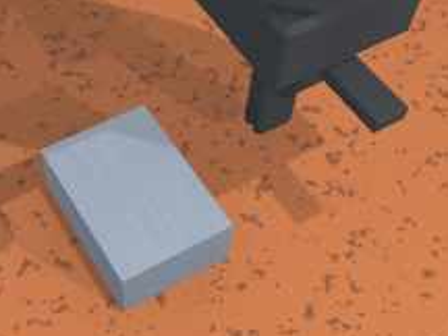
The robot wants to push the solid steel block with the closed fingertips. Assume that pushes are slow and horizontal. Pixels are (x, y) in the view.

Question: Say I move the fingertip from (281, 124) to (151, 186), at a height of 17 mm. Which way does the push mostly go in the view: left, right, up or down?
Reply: left

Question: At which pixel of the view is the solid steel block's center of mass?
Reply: (134, 204)

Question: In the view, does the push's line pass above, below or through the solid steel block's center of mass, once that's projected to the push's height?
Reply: Through it

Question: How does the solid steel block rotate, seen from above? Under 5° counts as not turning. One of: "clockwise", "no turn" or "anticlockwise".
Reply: no turn
